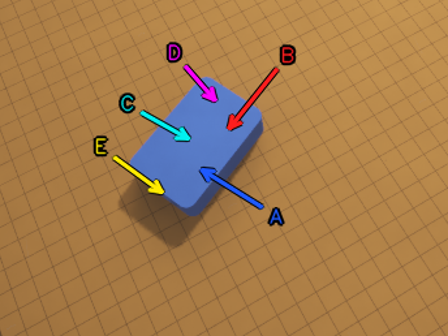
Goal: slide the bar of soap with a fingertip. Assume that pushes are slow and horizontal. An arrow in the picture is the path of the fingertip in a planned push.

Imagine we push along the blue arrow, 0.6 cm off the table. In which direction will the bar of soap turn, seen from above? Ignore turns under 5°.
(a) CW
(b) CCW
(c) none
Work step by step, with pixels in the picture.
The push goes from (261, 206) to (202, 170).
In the picture, it goes mostly left.
The center of mass is at (199, 145).
The push's line passes below the center of mass.
Pushing left, below the center of mass, turns it clockwise.
Answer: a
